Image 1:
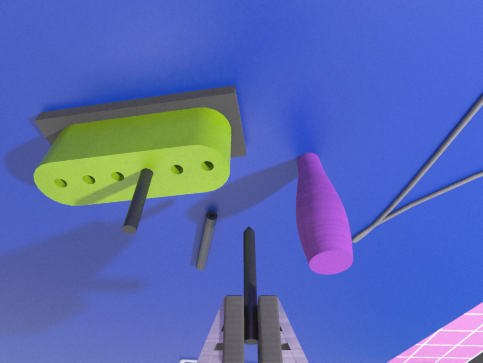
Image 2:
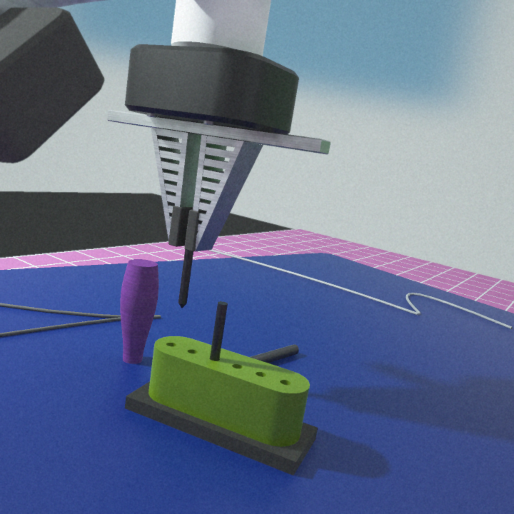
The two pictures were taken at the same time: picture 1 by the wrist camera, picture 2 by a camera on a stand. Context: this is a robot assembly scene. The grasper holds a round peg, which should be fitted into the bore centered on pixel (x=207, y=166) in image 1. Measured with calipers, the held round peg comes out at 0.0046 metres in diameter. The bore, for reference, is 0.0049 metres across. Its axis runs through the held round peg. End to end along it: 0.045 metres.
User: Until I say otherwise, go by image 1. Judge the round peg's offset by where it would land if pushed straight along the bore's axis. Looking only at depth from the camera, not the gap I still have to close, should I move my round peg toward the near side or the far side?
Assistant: Toward the near side.
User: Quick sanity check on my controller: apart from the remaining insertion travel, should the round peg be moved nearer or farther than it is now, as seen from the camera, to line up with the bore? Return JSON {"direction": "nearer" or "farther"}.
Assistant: {"direction": "nearer"}
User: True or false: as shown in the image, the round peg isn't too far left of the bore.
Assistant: True
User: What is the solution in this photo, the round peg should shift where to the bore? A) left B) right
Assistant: A
